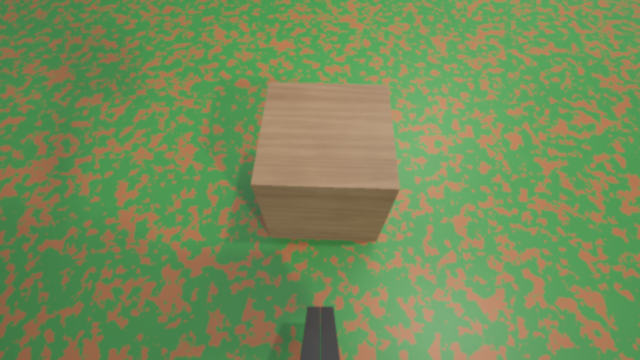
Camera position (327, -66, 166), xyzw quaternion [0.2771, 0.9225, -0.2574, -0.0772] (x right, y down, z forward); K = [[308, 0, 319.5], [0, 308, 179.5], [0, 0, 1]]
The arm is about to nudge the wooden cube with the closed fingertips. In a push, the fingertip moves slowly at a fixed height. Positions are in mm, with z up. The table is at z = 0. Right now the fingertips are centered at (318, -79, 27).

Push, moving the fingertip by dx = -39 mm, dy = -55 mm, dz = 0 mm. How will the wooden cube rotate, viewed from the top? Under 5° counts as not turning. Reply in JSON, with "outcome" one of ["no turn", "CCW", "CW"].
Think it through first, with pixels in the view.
The push goes from (320, 322) to (324, 182).
In the view, it goes mostly up.
The center of mass is at (325, 166).
The push's line passes through the center of mass.
Pushing up, through the center of mass, slides it with almost no turn.
Answer: {"outcome": "no turn"}

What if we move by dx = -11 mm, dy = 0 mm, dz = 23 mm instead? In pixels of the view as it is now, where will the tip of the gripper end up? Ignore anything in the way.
(345, 296)

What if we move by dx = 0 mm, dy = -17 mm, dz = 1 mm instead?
(298, 285)

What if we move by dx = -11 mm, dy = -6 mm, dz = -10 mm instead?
(333, 298)

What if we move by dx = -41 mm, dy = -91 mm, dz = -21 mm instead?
(295, 157)
